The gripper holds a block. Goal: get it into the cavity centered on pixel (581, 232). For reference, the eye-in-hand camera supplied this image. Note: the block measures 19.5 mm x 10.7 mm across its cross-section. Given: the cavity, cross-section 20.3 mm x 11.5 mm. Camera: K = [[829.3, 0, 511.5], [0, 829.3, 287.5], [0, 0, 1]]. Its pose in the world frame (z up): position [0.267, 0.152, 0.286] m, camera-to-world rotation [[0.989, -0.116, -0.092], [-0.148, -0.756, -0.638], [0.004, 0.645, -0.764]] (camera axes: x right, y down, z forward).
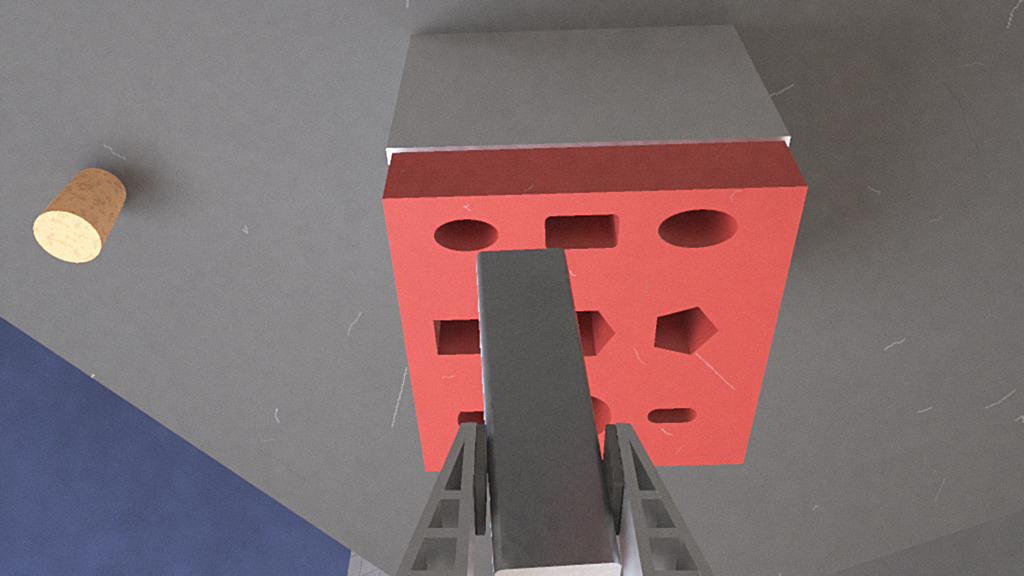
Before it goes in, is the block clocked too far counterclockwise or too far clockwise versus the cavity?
clockwise
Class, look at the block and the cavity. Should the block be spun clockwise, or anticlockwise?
anticlockwise
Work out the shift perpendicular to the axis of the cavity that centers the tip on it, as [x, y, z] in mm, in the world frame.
[14.2, -22.5, 0.0]
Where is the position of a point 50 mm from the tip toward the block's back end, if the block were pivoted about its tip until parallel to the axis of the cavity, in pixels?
[524, 446]
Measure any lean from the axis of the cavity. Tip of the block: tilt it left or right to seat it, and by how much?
Right by 3.4°
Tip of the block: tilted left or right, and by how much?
Left by 3.4°
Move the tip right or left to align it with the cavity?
Right
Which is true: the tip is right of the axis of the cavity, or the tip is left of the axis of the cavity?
Left
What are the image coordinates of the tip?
[520, 267]
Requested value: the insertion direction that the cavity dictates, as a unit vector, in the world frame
[0.00, 0.00, -1.00]
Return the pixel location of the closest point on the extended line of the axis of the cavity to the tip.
[593, 333]
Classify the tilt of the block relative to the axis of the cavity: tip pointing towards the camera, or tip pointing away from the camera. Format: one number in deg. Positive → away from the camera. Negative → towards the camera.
-3.1
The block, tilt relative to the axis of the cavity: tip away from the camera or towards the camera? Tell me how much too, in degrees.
Towards, 3.1°
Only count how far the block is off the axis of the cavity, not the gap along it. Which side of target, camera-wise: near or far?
Near.
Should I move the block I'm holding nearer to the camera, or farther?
I should move it farther.
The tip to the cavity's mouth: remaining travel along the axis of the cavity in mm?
40.6 mm
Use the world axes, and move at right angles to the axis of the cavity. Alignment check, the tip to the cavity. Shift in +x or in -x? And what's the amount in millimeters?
+x, 14.2 mm
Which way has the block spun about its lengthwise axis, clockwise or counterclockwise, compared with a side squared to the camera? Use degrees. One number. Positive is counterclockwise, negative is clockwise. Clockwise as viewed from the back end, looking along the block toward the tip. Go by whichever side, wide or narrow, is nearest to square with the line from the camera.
-5.4
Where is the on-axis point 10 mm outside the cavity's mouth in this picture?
[584, 254]
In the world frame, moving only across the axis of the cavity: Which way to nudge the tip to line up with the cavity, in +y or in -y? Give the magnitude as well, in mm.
-y, 22.5 mm
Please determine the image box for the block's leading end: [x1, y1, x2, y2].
[475, 247, 565, 287]
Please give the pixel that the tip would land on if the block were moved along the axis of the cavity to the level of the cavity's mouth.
[518, 169]
